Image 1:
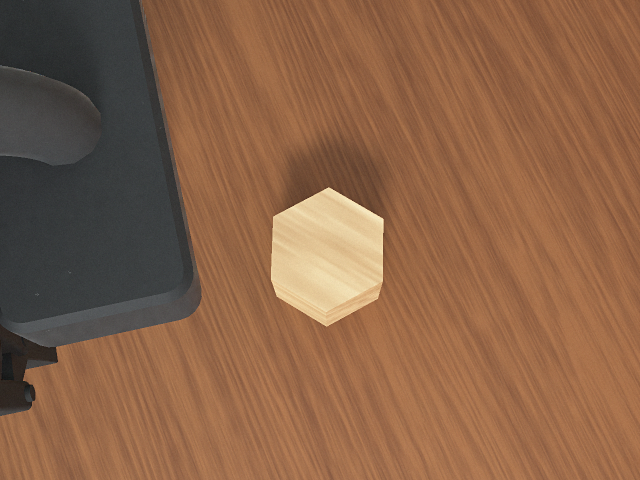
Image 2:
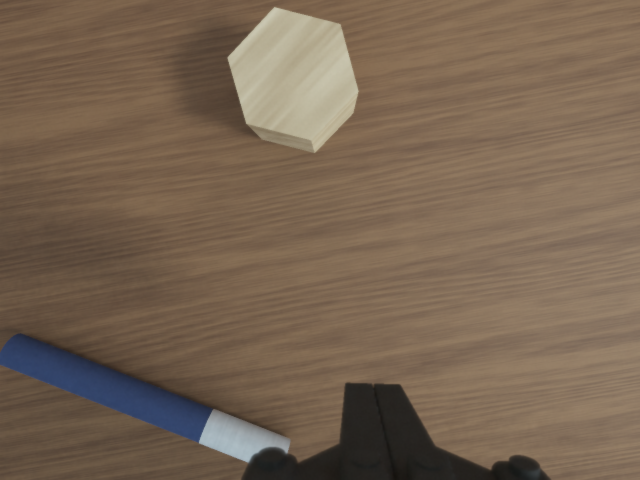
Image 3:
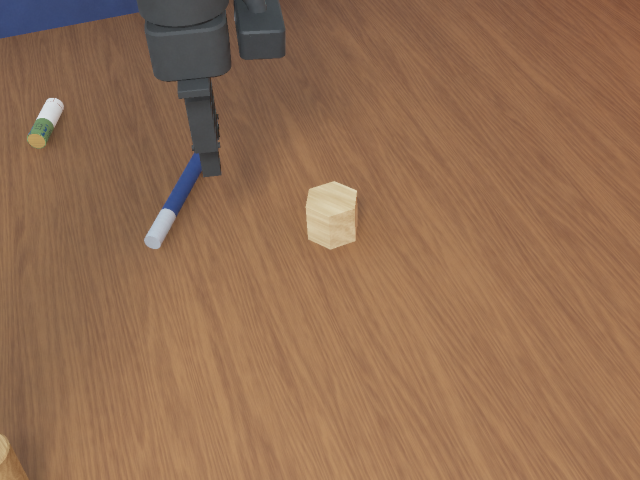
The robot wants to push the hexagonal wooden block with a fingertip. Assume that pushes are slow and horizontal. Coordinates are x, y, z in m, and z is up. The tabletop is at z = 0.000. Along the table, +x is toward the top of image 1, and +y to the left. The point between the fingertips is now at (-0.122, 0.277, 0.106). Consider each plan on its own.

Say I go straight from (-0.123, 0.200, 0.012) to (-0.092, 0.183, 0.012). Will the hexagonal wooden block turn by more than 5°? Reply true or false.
true

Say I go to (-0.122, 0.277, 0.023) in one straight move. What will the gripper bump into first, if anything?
Nothing

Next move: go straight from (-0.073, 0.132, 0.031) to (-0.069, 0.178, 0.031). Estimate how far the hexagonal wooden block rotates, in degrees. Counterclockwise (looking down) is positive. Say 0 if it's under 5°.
17

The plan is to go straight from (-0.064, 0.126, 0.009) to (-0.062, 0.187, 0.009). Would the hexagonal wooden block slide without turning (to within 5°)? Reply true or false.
false
